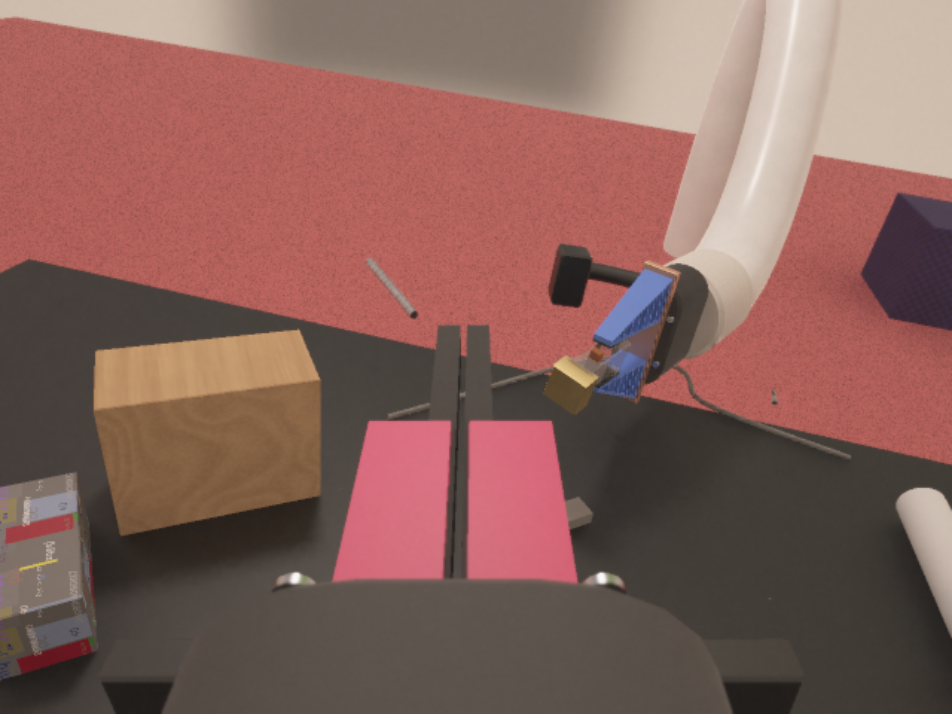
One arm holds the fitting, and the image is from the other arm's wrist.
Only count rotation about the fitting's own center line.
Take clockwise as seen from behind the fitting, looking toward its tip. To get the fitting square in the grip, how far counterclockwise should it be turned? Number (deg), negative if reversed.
-9
